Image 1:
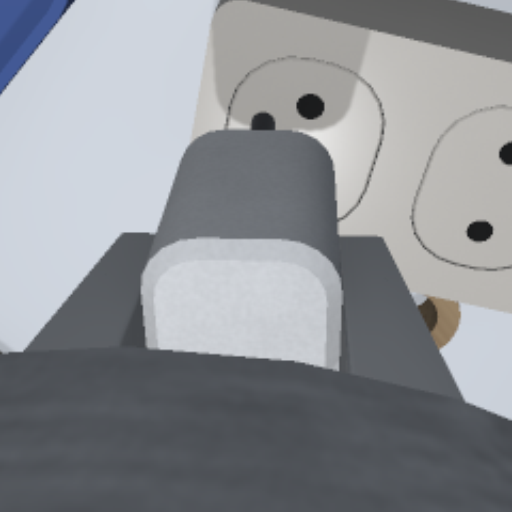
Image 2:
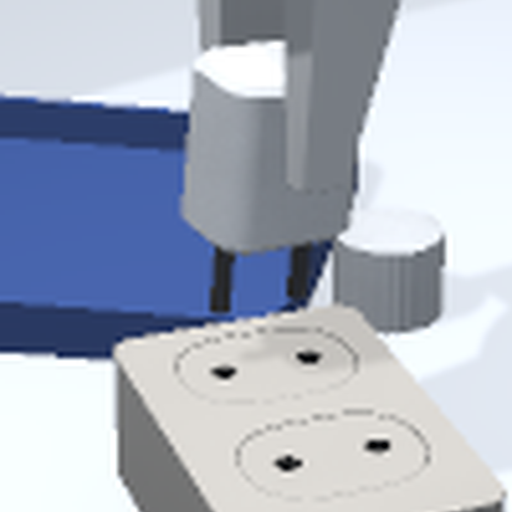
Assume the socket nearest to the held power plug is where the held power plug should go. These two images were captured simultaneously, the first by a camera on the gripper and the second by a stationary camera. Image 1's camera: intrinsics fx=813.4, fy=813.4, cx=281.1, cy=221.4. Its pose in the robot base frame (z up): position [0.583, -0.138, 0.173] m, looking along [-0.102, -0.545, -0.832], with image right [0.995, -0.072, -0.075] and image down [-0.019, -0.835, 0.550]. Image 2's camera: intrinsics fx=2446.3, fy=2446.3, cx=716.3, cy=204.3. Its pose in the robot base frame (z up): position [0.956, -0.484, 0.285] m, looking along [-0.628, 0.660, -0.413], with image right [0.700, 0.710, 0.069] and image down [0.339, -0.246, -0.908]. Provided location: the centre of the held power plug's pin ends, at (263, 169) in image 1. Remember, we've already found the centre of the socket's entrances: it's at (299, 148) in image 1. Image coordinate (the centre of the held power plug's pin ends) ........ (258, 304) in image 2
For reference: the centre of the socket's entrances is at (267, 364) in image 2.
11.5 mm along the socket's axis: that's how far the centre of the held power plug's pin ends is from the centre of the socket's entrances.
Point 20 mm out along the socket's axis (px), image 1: (293, 202)
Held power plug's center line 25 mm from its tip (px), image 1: (256, 236)
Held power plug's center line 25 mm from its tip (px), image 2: (268, 199)
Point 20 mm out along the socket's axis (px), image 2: (266, 281)
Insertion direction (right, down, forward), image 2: [-0.07, 0.91, 0.41]
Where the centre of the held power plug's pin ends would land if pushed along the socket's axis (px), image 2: (258, 351)
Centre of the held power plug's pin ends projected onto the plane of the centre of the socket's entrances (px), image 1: (269, 141)
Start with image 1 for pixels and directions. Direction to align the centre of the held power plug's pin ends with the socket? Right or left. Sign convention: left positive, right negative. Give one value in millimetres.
-6
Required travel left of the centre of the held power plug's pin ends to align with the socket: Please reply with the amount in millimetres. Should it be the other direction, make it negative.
-6
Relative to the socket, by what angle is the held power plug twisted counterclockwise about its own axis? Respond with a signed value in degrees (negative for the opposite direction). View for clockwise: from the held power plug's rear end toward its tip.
+12
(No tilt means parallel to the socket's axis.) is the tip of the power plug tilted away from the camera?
yes
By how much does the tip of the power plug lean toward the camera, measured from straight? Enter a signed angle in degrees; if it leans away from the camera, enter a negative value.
-5°
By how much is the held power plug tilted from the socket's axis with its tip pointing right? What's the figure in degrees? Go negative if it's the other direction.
-2
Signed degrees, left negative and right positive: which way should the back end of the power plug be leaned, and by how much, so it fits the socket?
-2°
